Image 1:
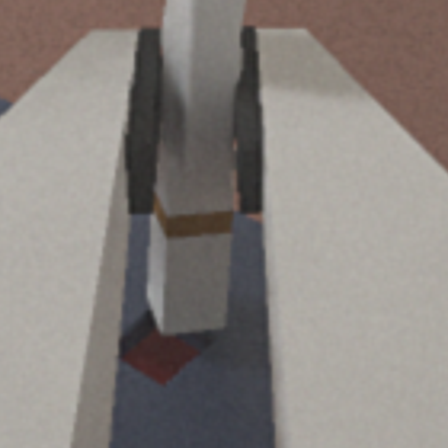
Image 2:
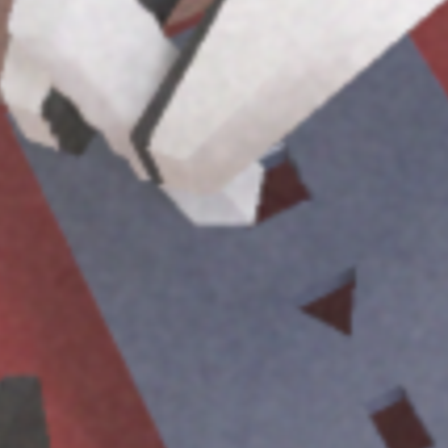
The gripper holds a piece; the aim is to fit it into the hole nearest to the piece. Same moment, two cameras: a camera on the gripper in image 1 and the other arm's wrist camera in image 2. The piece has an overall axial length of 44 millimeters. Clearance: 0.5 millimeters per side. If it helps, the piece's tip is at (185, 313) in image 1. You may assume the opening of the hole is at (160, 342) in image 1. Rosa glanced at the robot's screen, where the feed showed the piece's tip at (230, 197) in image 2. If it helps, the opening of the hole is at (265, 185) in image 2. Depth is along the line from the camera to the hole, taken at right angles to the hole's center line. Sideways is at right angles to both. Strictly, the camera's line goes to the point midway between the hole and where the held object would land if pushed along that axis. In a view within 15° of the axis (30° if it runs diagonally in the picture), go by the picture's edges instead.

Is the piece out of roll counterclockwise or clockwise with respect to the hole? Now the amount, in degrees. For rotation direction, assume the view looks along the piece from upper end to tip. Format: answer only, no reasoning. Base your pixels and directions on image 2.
Clockwise, 35.7°
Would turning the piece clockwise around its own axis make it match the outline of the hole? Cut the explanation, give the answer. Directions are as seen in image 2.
No
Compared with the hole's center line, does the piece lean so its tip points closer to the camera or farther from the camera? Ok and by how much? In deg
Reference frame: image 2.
Farther, 3.1°
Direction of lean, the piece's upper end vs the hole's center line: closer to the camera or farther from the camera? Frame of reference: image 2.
Closer
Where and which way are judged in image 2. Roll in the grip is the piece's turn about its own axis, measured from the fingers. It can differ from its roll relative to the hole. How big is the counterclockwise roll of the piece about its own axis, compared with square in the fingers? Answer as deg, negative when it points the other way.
15.7
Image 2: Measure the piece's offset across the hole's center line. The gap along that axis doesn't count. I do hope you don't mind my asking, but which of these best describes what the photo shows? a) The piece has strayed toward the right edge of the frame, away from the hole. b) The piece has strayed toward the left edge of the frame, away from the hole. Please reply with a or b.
b
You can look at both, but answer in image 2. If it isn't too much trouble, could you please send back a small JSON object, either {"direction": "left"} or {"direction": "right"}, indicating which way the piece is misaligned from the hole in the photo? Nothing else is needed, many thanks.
{"direction": "left"}
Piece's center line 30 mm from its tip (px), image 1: (200, 37)
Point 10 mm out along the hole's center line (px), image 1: (156, 263)
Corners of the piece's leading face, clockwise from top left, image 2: (206, 168), (264, 169), (253, 225), (195, 224)
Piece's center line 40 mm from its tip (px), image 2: (67, 6)
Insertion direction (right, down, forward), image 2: [0.05, 0.49, 0.87]
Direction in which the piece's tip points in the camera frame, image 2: [0.18, 0.38, 0.91]
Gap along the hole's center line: 1 mm
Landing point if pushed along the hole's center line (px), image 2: (232, 201)
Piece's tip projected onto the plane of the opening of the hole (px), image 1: (185, 320)
